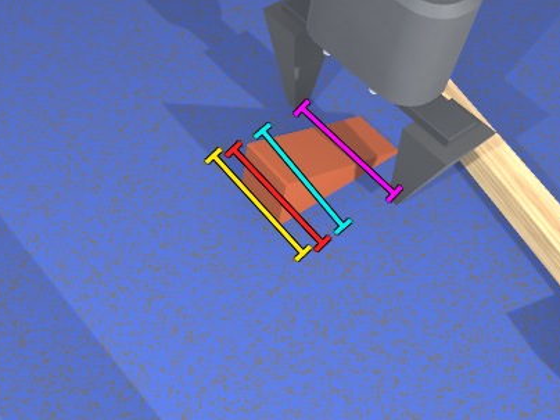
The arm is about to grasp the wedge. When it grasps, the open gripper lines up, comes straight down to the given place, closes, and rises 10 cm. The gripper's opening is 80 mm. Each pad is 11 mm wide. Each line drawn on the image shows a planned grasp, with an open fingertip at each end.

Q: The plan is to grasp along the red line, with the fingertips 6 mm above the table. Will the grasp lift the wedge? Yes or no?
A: Yes
